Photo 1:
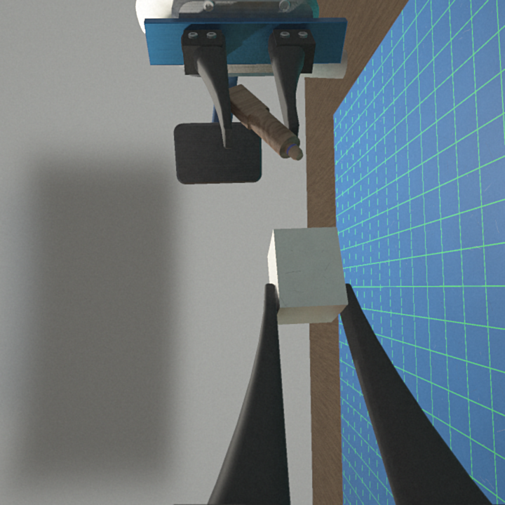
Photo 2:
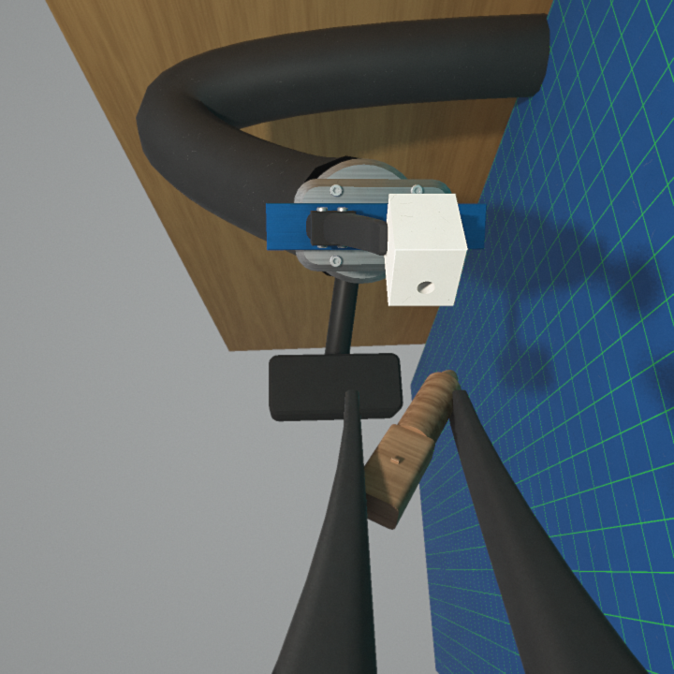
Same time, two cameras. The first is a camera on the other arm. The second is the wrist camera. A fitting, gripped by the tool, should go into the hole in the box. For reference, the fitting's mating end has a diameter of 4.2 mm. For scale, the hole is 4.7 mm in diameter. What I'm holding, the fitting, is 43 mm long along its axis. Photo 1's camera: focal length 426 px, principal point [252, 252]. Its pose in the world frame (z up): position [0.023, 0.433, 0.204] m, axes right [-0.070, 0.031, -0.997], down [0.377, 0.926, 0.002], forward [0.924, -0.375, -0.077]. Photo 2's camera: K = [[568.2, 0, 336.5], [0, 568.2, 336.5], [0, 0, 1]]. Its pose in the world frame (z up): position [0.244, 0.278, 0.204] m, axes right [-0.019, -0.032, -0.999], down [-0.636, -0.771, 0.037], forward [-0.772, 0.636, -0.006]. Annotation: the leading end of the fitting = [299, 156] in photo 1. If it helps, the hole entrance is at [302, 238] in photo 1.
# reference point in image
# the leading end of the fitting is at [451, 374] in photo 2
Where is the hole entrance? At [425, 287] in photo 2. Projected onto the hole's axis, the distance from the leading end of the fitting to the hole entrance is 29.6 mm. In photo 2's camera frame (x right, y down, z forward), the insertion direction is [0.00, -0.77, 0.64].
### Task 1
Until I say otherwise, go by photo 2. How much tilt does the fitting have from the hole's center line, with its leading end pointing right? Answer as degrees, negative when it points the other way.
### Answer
23
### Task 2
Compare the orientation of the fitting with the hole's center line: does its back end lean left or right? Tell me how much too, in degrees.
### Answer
left, 23 deg
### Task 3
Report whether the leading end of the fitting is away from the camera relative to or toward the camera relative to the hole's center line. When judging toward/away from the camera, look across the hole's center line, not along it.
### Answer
toward
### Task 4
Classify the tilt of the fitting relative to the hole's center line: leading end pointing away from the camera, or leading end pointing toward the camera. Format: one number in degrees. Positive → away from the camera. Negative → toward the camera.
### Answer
24
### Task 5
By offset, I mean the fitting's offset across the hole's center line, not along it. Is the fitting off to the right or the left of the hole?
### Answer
It's off to the right.
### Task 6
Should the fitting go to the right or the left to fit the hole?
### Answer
It should go to the left.
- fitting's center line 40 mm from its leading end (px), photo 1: [237, 98]
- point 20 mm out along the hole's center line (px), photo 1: [296, 179]
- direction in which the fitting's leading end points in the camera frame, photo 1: [0.53, 0.66, -0.53]
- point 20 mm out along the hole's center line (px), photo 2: [434, 347]
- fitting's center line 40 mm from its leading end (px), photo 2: [379, 495]
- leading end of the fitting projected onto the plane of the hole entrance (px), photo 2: [436, 282]
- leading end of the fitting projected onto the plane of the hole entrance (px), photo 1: [309, 240]
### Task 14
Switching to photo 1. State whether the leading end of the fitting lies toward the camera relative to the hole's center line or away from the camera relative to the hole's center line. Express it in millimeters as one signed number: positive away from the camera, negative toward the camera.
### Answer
2.3
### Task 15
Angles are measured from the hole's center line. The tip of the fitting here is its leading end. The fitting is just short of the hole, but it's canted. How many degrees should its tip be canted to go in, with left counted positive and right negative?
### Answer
+31°
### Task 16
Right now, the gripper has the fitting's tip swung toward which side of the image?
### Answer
Right
